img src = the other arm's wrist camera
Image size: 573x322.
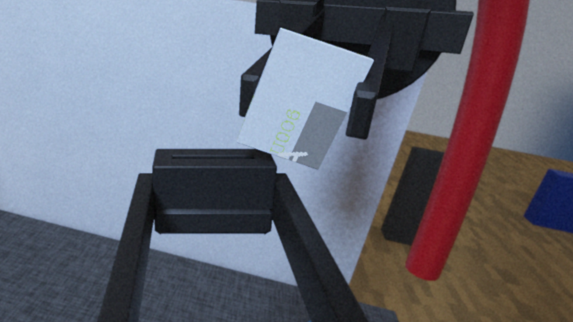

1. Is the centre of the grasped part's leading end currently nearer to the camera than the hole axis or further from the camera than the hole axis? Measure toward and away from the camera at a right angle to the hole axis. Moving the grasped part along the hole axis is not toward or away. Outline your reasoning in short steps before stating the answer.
Leading end at (276, 154), hole at (213, 156)
Gap along the axis ≈ 4.1 mm
Pushed straight in, it lands at (275, 168)
Its miss has a component of 7.4 px nearer to the camera
Scale that way ≈ 1.39 px/mm
Offset = 7.4 / 1.39 = 5.3 mm
Final answer: Nearer

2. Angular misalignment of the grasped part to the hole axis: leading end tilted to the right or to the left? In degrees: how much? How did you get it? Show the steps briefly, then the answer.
Leading end at (276, 154)
30 mm back along its center line: (323, 51)
If it were straight, that would be at (287, 44)
The difference has a component of 36.7 px to the right
At about 4.12 px/mm, that's 36.7 / 4.12 = 8.9 mm
Its back end leans asin(8.9 / 30) = 17° that way, so its leading end points to the left
Final answer: 17° left

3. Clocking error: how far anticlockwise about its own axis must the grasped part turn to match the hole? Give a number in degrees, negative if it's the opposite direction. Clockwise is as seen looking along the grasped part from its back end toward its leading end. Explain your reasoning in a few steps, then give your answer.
Across its leading end, its midline runs from (236, 141) to (317, 168)
Matched to the hole, that would run from (236, 143) to (316, 166)
So it's rolled about 7° clockwise
Final answer: 7

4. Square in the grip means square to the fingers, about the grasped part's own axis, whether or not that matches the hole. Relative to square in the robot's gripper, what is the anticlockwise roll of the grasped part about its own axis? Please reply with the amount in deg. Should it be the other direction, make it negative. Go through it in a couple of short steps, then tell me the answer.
Across its leading end, its midline runs from (236, 141) to (317, 168)
Square in the fingers, that would run from (238, 136) to (317, 174)
So it's rolled about 20° anticlockwise
Final answer: 20

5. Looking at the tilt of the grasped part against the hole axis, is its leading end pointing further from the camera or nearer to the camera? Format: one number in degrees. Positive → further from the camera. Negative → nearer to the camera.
0

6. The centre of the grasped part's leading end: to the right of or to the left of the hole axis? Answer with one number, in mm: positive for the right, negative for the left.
18.2

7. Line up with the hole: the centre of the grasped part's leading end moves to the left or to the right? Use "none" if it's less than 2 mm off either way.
Left
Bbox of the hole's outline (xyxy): [172, 155, 254, 158]
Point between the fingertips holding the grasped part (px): (300, 107)
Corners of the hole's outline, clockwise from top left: (172, 155), (253, 155), (254, 158), (172, 158)
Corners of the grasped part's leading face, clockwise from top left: (236, 139), (316, 166), (318, 170), (236, 142)
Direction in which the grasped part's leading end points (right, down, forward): [-0.29, 0.86, 0.42]
